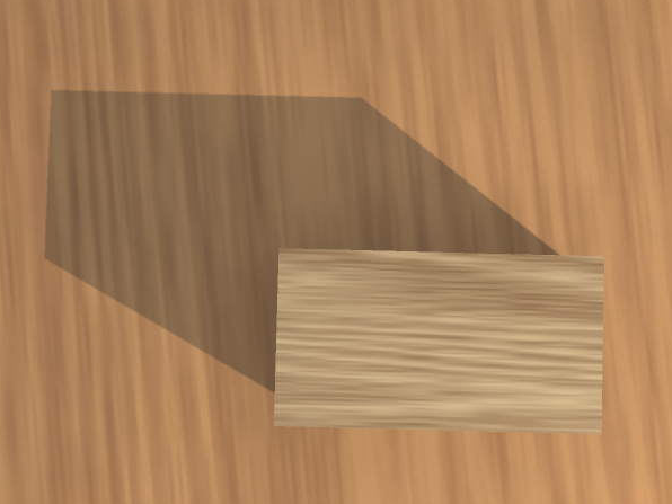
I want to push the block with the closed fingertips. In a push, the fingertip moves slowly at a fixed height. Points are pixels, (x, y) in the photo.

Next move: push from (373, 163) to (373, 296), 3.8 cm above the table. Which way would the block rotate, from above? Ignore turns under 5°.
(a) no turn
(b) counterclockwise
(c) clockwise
b

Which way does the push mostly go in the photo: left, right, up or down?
down
